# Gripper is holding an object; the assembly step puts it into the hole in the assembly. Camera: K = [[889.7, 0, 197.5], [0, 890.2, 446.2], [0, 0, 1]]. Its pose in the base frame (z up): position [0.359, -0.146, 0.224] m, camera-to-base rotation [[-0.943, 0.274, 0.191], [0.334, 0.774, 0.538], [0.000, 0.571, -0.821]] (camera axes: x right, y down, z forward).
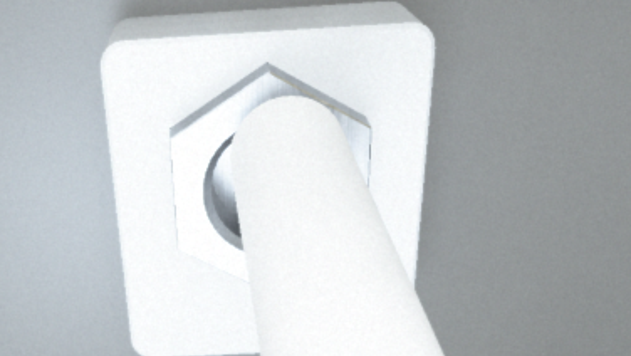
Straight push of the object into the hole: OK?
No. Tilt the object's tail end 4° to the near side, pivoting on its tip. Shift the object 5.1 mm left and 7.4 mm to the far side. Then slide it straight in.
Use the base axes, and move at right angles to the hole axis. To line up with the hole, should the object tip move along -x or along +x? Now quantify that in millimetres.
+x, 5.5 mm
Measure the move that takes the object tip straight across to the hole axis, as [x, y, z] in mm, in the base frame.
[5.5, 7.1, 0.0]
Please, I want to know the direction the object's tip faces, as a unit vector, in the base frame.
[0.01, -0.08, -1.00]
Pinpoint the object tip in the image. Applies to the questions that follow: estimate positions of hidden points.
[287, 155]
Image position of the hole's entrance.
[270, 191]
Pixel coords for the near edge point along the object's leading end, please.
[275, 98]
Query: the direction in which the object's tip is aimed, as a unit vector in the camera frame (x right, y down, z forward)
[-0.03, -0.63, 0.78]
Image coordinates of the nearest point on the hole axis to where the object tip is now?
[271, 195]
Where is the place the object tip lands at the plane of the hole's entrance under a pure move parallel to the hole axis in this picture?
[286, 151]
